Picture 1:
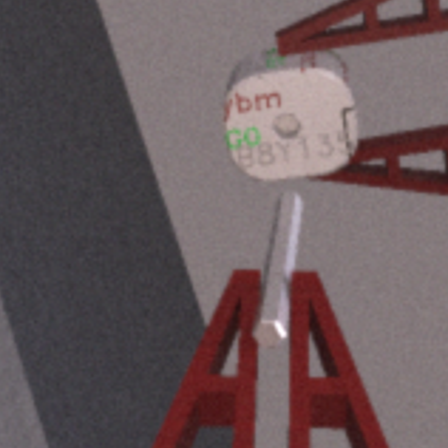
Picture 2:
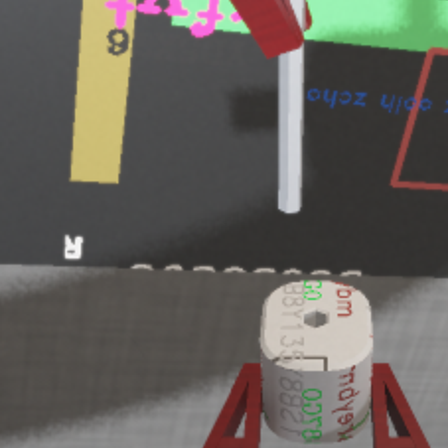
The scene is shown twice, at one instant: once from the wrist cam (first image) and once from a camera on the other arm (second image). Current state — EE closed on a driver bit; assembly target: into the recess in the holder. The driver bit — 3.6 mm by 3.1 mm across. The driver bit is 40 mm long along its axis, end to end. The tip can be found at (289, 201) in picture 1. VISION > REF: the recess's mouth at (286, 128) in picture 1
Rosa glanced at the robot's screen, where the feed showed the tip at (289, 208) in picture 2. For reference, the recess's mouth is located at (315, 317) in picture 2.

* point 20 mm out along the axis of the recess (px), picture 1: (283, 173)
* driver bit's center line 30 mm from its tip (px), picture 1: (274, 294)
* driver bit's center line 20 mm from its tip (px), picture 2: (291, 86)
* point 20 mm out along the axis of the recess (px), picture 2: (315, 214)
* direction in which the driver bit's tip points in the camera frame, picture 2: [-0.02, 0.92, 0.40]
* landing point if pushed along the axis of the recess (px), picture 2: (291, 318)
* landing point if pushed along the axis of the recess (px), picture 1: (291, 151)
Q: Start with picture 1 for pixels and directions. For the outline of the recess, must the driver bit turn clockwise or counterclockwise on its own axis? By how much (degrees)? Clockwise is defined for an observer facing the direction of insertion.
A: Can't tell exactly from this view: somewhere between 6.0° counterclockwise and 36.0° counterclockwise. I'd look again from closer, or from another side.
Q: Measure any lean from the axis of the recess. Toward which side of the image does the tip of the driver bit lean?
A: Right
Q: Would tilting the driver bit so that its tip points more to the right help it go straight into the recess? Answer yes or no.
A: no
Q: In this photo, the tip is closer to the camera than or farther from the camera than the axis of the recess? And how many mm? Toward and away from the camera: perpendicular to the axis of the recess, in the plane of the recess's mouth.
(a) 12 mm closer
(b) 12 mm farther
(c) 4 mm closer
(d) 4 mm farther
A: d
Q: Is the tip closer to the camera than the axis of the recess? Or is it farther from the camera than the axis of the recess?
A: farther
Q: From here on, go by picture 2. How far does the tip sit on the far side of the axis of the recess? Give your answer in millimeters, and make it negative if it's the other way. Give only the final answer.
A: 0
